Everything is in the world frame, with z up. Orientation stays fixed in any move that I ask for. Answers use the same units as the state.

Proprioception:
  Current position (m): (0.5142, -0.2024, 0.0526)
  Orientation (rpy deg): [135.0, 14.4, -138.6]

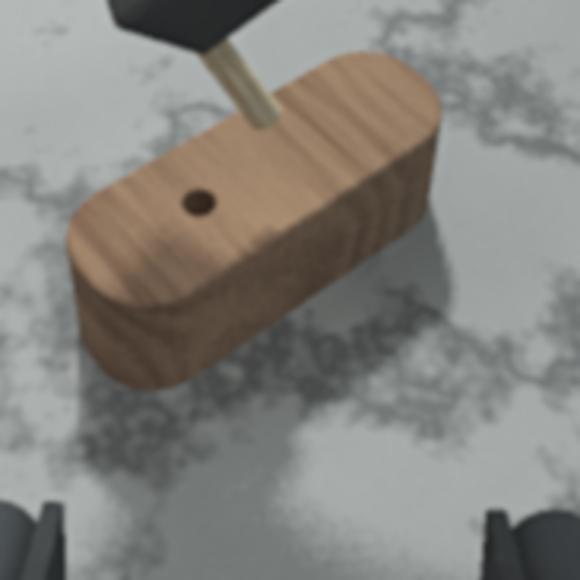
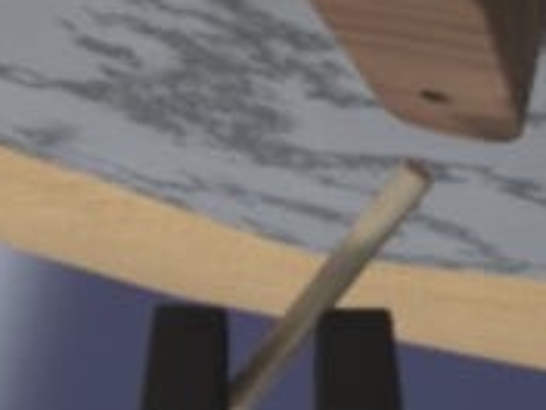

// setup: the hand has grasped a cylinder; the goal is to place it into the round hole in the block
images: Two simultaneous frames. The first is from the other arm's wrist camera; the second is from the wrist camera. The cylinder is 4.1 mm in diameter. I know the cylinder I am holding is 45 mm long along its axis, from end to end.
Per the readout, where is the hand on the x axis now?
0.5142 m
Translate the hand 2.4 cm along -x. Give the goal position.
(0.4902, -0.2024, 0.0526)
